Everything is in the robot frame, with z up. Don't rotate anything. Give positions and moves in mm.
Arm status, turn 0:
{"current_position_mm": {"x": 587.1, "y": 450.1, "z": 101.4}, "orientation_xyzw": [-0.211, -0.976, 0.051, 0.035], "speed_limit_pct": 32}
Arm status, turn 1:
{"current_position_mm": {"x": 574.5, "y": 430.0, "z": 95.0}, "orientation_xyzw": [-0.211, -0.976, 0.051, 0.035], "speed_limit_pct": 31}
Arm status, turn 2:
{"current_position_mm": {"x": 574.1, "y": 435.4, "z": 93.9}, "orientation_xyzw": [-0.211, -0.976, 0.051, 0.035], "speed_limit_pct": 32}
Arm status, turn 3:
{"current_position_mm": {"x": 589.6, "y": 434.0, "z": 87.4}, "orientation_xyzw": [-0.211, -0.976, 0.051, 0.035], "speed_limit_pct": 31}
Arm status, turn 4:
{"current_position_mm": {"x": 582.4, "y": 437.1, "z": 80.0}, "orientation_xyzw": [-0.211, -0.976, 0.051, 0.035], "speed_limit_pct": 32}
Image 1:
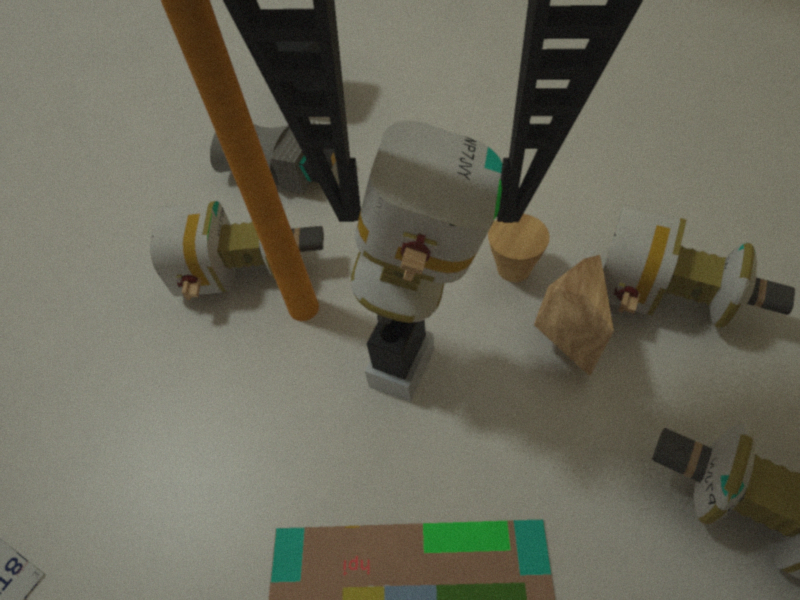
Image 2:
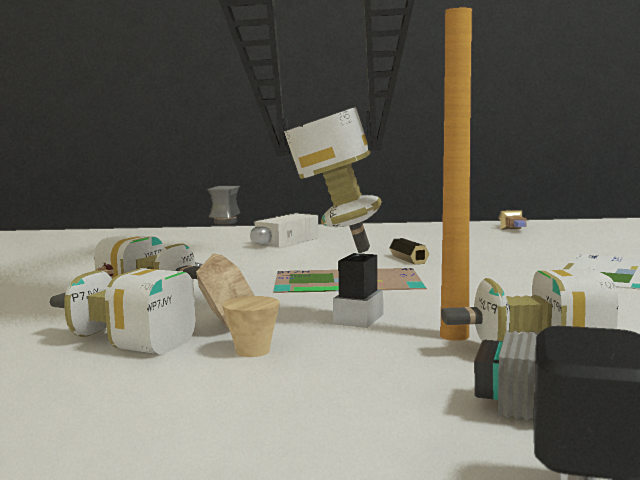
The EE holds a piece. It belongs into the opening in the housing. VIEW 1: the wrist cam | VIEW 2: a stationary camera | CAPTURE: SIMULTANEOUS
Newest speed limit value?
32%
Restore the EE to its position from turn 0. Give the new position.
{"x": 587.1, "y": 450.1, "z": 101.4}
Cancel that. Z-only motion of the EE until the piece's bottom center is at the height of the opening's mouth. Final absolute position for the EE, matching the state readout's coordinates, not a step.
{"x": 582.4, "y": 437.1, "z": 75.8}
